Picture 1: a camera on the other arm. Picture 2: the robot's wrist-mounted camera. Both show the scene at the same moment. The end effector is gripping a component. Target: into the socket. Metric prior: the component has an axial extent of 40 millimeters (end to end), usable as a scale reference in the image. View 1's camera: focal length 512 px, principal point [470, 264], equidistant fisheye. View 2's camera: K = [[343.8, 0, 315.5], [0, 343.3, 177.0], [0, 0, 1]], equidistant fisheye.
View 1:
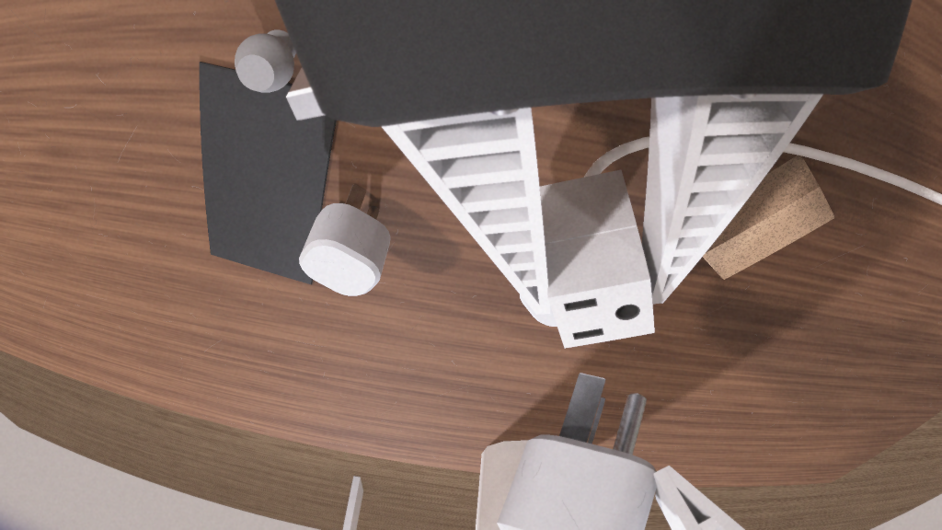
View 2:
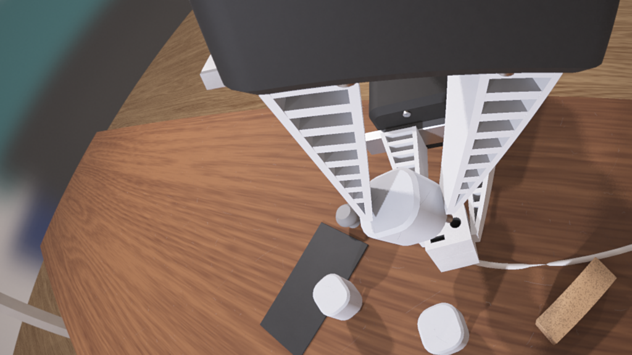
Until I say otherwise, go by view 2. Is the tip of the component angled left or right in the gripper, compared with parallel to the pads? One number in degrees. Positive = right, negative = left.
41
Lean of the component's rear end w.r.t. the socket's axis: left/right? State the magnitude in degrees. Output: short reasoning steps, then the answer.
Tip at [438, 221]
30 mm back along its center line: [400, 207]
If it were straight, that would be at [422, 192]
The difference has a component of 27.3 px left
At about 2.45 px/mm, that's 27.3 / 2.45 = 11.1 mm
Its rear end leans asin(11.1 / 30) = 22° that way, so its tip points right
Answer: left, 22°
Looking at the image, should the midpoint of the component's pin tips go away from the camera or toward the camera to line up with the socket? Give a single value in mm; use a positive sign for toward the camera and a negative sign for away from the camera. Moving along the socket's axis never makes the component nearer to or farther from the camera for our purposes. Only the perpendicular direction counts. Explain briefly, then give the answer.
View 2: tip at [438, 221], socket at [444, 225]
View 1: tip at [613, 391], socket at [604, 316]
Let g be the gap along the axis, d the offset away from view 2's camera, and s the offset to the right in view 2
s ≈ -1.8 mm
In view 2 it looks 3.0 mm out along the axis: 0.43 g + 0.9 d + 0.01 s = 3.0
In view 1 it looks 18.0 mm out along the axis: 0.8 g - 0.57 d - 0.17 s = 18.0
Solving: g = 18.3 mm, d = -5.4 mm
Answer: -5.4
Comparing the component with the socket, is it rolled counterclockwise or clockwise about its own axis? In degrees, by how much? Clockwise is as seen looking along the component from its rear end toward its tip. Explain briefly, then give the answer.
Across its tip, its midline runs from [437, 207] to [440, 236]
Matched to the socket, that would run from [435, 208] to [441, 235]
So it's rolled about 7° clockwise
Answer: clockwise, 7°
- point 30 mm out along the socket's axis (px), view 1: [618, 425]
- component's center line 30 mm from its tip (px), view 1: [576, 511]
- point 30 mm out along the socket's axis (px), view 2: [431, 200]
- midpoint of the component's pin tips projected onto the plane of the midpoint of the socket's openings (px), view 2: [446, 235]
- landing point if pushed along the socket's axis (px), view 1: [606, 329]
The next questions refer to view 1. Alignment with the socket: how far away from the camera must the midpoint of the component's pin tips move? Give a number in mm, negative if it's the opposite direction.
-5.7
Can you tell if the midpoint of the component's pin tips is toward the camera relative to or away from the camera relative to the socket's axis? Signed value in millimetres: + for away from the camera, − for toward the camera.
5.7
